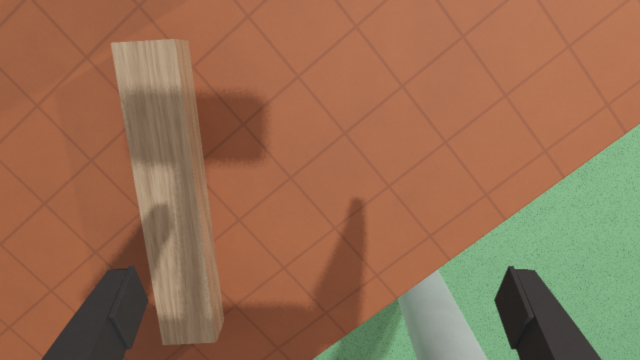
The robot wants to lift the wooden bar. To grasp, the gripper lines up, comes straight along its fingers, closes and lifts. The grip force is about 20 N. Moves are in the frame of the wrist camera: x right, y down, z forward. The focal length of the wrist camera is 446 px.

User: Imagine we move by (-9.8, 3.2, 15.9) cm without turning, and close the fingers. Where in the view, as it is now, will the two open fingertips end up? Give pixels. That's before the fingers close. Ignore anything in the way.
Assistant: (89, 275) and (252, 276)

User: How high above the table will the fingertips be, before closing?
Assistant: 0.9 cm

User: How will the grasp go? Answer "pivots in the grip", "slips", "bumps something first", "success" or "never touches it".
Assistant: success

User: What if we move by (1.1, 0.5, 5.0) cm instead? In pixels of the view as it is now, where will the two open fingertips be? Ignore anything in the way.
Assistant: (216, 266) and (477, 266)

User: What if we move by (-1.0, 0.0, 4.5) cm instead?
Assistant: (163, 256) and (430, 256)
